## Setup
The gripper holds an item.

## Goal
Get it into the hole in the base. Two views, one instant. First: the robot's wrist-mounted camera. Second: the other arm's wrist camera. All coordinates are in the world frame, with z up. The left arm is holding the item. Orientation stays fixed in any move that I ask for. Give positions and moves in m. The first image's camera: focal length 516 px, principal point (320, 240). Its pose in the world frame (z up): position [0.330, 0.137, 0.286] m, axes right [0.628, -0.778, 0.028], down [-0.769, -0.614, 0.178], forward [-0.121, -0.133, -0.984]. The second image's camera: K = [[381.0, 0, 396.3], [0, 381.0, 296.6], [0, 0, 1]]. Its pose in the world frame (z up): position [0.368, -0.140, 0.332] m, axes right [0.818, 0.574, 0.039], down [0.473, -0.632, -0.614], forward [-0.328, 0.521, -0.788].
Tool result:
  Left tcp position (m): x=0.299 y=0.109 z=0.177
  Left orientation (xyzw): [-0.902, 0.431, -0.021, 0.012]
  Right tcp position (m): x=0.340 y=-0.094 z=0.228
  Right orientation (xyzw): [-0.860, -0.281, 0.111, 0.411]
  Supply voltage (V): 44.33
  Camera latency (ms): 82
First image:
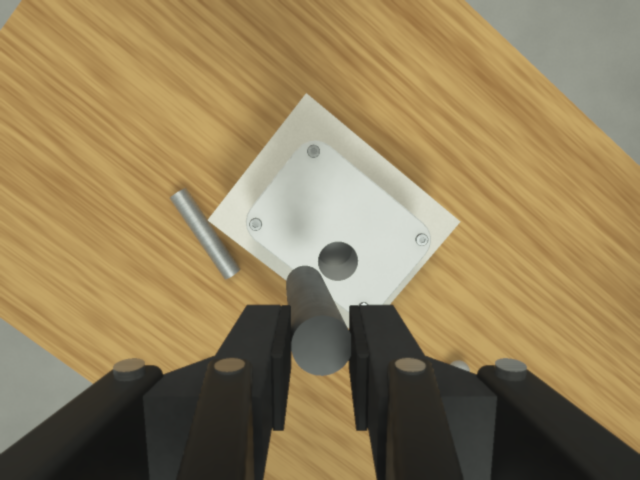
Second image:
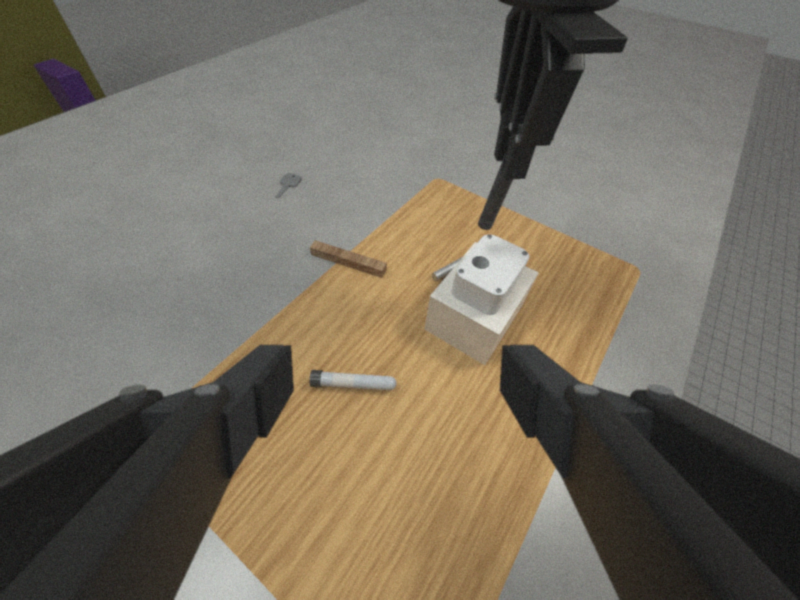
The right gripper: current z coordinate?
0.228
